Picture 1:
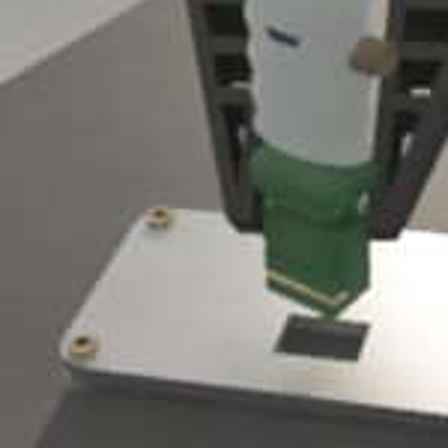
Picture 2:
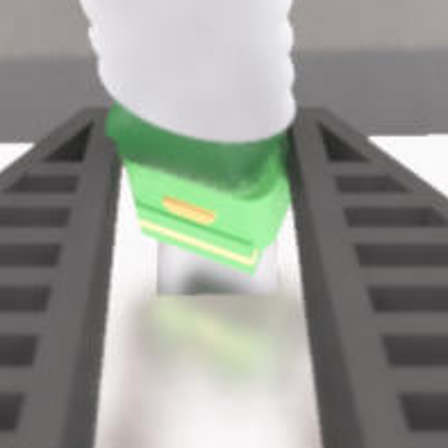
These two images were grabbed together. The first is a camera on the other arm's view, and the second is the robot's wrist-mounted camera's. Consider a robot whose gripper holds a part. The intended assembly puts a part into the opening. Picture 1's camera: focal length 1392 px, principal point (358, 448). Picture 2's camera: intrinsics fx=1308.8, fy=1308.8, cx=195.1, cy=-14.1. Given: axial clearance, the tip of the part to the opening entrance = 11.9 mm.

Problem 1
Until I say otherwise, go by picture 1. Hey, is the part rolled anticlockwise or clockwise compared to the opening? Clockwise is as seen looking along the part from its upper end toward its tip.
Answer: clockwise
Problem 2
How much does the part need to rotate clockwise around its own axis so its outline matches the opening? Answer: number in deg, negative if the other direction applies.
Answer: -23
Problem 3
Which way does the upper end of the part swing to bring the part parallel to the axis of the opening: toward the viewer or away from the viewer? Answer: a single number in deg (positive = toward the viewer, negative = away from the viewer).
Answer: -3
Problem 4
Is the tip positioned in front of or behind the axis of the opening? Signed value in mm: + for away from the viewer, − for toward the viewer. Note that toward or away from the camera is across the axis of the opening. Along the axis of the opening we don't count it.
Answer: 0.0
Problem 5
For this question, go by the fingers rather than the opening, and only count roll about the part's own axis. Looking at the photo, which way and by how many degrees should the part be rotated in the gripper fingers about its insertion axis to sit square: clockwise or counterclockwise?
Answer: counterclockwise, 23°
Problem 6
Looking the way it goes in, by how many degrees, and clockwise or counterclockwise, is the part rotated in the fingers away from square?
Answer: It's rotated 23° clockwise away from square.
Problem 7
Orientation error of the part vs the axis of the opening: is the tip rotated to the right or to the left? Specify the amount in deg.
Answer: left, 1°
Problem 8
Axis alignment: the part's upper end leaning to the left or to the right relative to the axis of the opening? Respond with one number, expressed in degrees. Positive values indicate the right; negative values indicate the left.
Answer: 1
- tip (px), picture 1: (319, 289)
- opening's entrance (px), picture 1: (322, 337)
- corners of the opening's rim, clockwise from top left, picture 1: (289, 313), (372, 322), (357, 363), (271, 352)
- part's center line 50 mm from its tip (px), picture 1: (308, 61)
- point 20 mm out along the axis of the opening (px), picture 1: (317, 255)
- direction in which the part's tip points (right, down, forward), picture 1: [0.02, 0.70, 0.71]
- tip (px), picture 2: (214, 218)
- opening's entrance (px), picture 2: (217, 251)
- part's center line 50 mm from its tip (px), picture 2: (184, 13)
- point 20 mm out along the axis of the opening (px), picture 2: (212, 193)
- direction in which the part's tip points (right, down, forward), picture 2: [0.08, 0.59, 0.80]
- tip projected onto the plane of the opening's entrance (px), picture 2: (217, 251)
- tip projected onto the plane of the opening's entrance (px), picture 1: (322, 337)
